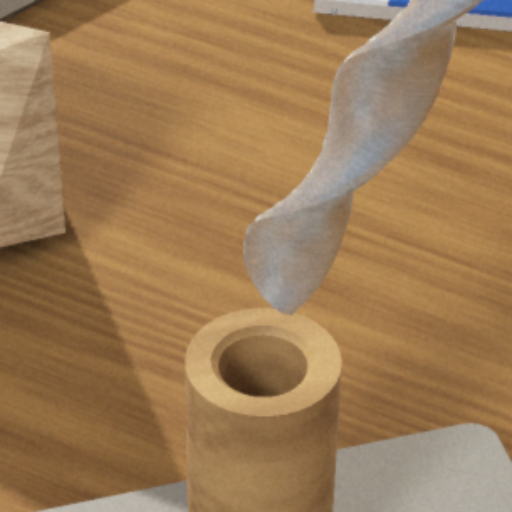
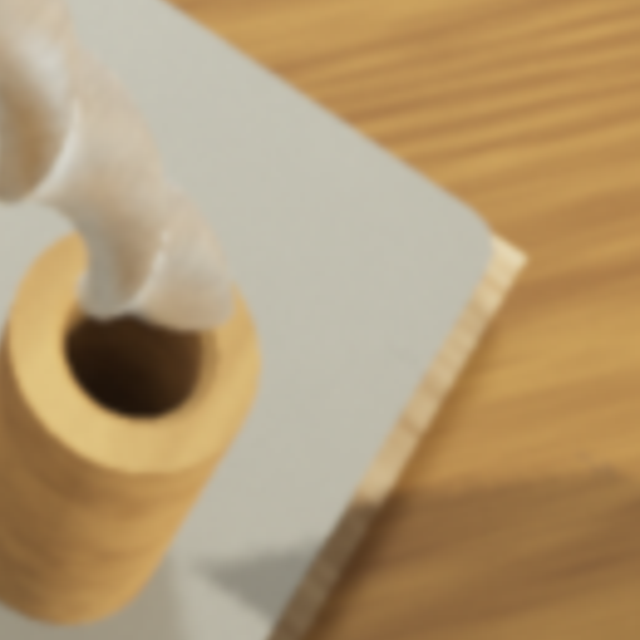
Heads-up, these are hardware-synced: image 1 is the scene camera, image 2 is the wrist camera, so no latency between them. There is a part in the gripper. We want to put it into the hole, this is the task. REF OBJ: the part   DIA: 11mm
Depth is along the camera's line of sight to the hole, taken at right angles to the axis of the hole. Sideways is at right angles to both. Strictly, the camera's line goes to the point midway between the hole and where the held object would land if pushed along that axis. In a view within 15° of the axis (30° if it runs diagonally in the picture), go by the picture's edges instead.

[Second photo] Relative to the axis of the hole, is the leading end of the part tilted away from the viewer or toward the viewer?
Away
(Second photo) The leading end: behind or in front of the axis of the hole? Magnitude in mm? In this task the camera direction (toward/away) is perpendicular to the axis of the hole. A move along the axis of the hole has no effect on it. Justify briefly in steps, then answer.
The second photo: leading end at (161, 289), hole at (134, 343)
The first photo: leading end at (269, 279), hole at (262, 360)
Let g be the gap along the axis, d the offset away from the second photo's camera, and s the offset to the right in the second photo
s ≈ 0.1 mm
In the second photo it looks 4.4 mm out along the axis: 0.38 g + 0.92 d = 4.4
In the first photo it looks 9.8 mm out along the axis: 0.72 g - 0.29 d + 0.63 s = 9.8
Solving: g = 13.2 mm, d = -0.7 mm
Answer: 0.7 mm in front
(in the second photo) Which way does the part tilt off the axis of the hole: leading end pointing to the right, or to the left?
Right
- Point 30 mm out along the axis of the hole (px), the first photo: (266, 172)
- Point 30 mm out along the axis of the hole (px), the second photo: (208, 190)
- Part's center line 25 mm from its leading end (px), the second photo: (93, 192)
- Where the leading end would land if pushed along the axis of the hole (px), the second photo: (131, 352)
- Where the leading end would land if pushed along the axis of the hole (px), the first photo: (268, 358)
